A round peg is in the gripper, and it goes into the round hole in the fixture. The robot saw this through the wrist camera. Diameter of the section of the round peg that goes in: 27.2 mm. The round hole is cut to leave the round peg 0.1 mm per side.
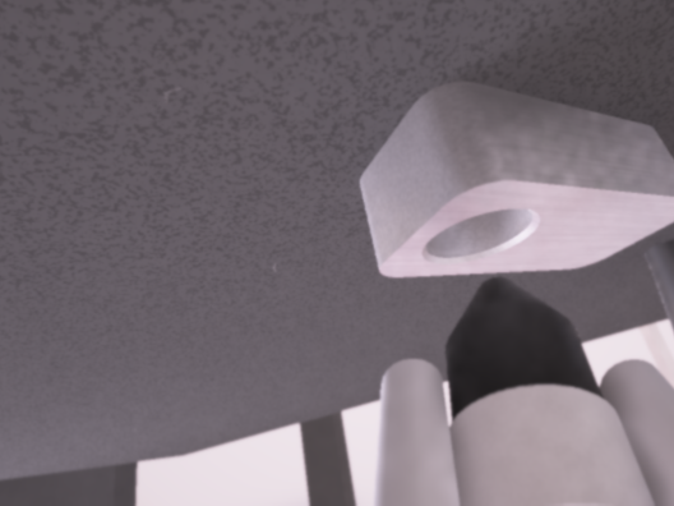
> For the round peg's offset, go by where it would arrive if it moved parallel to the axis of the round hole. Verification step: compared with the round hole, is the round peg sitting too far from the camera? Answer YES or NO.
YES

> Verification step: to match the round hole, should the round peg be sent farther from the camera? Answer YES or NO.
NO

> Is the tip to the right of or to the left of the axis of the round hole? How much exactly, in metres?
Left, 0.0004 m

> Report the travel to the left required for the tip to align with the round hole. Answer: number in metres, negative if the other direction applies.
-0.0004

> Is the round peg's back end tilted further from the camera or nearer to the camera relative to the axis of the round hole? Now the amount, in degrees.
Nearer, 30°

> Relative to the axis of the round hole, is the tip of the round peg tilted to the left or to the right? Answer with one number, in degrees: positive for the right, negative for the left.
4

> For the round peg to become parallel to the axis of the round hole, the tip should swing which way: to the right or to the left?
Left
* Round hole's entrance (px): (480,239)
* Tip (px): (497,291)
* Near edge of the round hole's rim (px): (473,219)
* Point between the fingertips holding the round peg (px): (519,396)
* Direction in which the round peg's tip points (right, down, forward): [0.00, -0.56, 0.83]
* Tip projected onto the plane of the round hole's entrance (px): (480,241)
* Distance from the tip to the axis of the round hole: 0.0018 m
